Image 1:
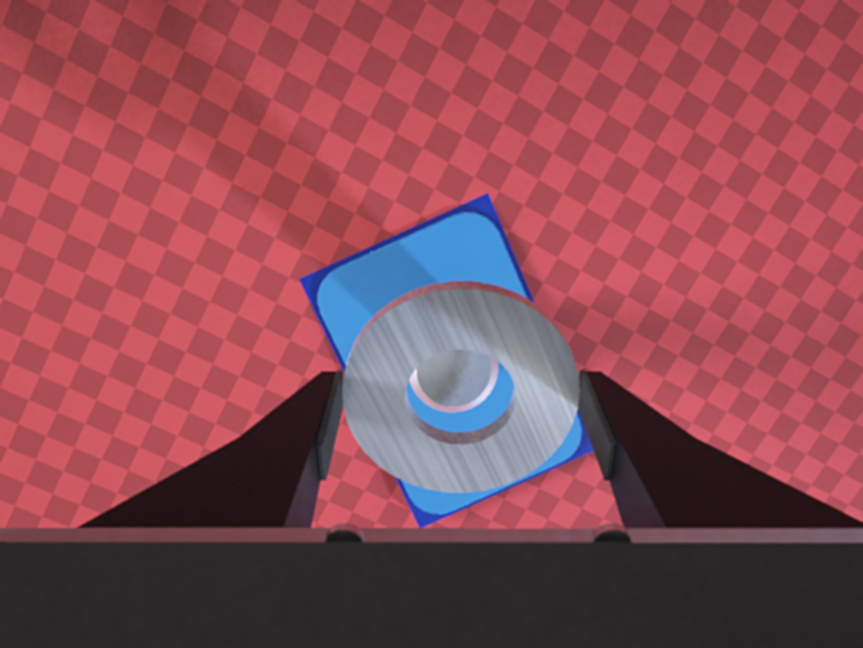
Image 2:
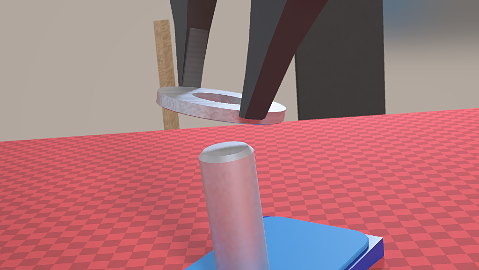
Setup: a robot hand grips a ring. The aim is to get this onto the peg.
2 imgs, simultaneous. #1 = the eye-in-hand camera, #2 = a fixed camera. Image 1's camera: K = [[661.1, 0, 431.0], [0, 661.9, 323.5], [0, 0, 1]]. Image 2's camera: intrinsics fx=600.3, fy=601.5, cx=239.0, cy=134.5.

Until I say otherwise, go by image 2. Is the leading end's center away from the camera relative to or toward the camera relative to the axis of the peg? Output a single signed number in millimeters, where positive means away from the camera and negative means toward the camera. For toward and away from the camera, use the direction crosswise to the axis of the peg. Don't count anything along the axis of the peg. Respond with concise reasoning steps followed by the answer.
Image 2: leading end at (220, 110), peg at (225, 148)
Image 1: leading end at (459, 387), peg at (453, 370)
Let g be the gap along the axis, d the offset away from image 2's camera, and s the offset to the right in image 2
s ≈ 0.3 mm
In image 2 it looks 15.0 mm out along the axis: 0.96 g + 0.29 d = 15.0
In image 1 it looks -0.1 mm across the axis (right is positive): 0.7 d - 0.71 s = -0.1
Solving: g = 15.6 mm, d = 0.2 mm
Answer: 0.2
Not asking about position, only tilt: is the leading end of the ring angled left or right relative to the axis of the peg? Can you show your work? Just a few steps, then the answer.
Leading end at (220, 110)
10 mm back along its center line: (224, 85)
If it were straight, that would be at (216, 85)
The difference has a component of 7.4 px right
At about 2.59 px/mm, that's 7.4 / 2.59 = 2.9 mm
Its tail end leans asin(2.9 / 10) = 17° that way, so its leading end points left
Answer: left
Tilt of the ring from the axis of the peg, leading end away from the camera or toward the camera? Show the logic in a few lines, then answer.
Leading end at (220, 110)
10 mm back along its center line: (224, 85)
If it were straight, that would be at (216, 85)
The difference has a component of 0.3 px away from the camera
At about 0.49 px/mm, that's 0.3 / 0.49 = 0.6 mm
Its tail end leans asin(0.6 / 10) = 3° that way, so its leading end points toward the camera
Answer: toward
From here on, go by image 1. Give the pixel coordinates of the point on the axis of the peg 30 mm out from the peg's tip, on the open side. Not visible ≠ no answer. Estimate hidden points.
(466, 403)
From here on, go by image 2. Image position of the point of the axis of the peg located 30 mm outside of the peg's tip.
(214, 74)
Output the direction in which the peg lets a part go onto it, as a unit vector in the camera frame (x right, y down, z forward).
[0.13, 0.95, 0.27]
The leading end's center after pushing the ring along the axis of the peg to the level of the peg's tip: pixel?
(225, 148)
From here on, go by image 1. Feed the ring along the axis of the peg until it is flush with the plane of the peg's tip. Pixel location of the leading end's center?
(453, 371)
